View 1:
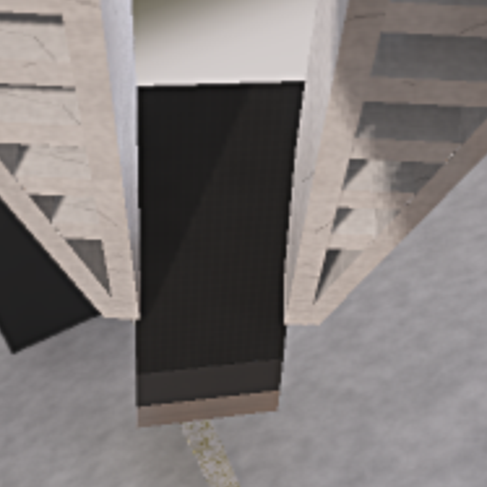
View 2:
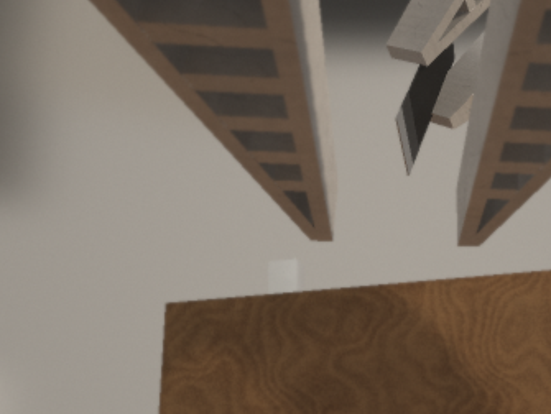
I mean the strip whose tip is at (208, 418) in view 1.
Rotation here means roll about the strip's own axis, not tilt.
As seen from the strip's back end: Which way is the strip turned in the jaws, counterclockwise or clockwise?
Counterclockwise
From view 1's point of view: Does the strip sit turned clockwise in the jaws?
No
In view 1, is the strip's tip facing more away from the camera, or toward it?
Away
